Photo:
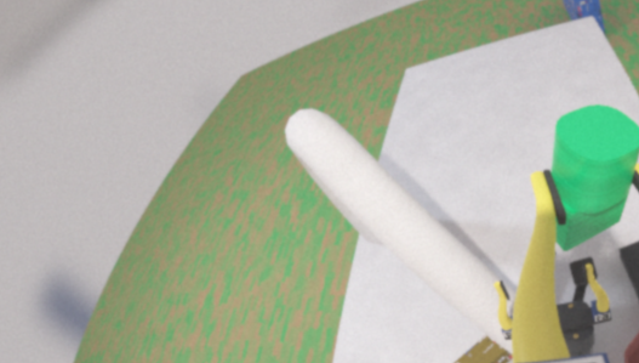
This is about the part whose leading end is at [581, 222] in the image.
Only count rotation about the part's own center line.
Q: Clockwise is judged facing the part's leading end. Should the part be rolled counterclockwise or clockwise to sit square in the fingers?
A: counterclockwise
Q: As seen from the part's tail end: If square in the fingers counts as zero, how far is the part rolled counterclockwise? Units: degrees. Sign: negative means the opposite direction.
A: 25
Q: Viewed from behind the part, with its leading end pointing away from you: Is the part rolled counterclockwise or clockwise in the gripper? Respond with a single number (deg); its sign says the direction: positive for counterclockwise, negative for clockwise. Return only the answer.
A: 25
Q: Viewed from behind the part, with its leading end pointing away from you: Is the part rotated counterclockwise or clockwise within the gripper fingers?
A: counterclockwise
